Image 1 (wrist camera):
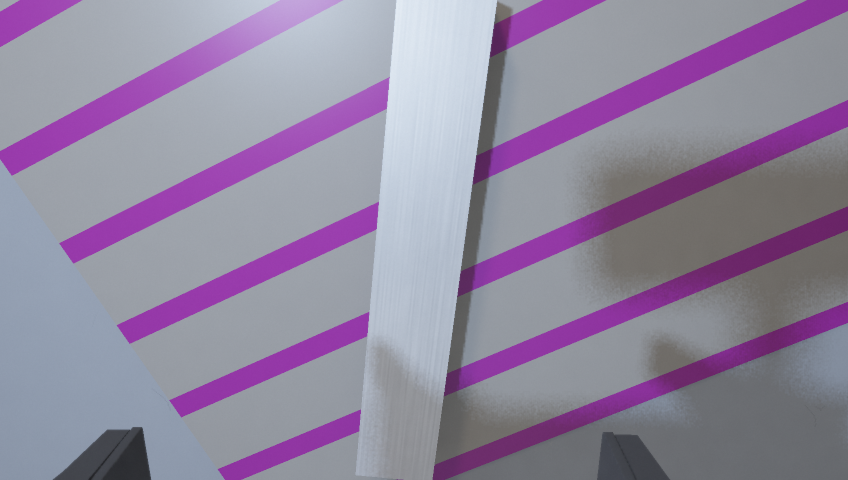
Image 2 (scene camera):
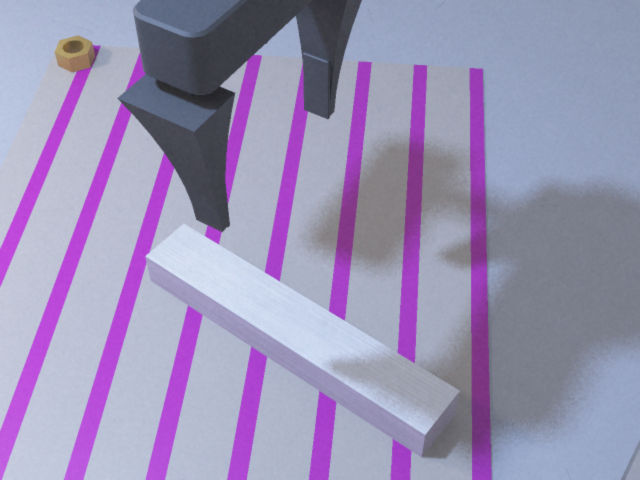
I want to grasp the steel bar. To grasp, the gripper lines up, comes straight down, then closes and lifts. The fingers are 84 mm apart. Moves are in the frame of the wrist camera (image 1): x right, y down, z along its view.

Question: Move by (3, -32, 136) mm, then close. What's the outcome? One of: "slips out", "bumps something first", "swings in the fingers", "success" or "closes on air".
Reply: success
